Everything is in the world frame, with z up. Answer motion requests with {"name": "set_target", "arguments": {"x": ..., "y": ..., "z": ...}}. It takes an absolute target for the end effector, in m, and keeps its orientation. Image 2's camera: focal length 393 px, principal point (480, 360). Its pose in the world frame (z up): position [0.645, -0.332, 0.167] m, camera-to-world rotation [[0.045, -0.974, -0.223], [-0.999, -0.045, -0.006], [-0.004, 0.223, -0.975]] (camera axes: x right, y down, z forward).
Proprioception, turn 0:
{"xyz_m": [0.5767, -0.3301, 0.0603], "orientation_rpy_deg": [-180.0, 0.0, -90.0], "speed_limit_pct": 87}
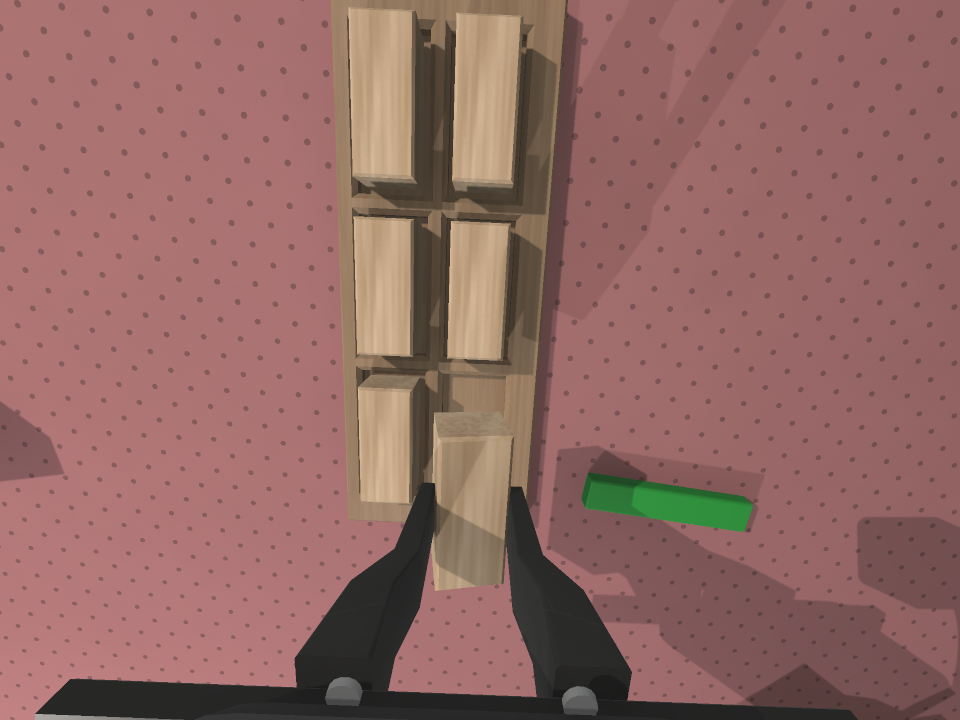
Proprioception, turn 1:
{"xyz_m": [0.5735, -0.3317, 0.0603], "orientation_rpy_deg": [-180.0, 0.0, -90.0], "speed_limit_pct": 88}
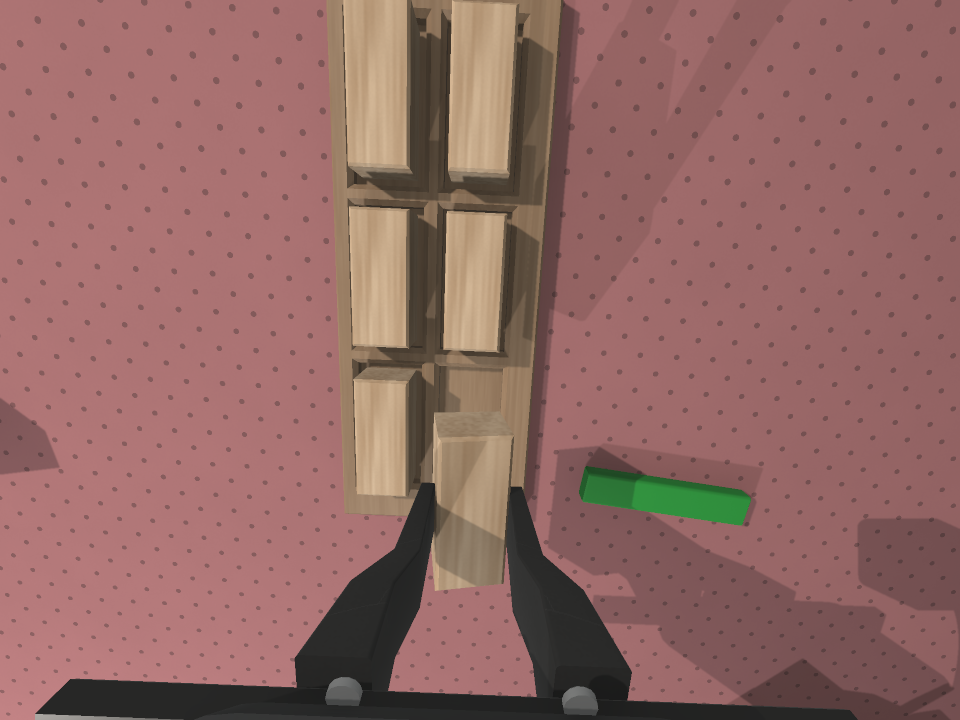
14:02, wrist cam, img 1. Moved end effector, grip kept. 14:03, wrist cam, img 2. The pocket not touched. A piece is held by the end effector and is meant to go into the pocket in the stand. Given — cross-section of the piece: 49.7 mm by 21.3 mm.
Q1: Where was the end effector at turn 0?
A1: [0.5767, -0.3301, 0.0603]
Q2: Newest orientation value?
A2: [-180.0, 0.0, -90.0]
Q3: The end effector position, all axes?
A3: [0.5735, -0.3317, 0.0603]
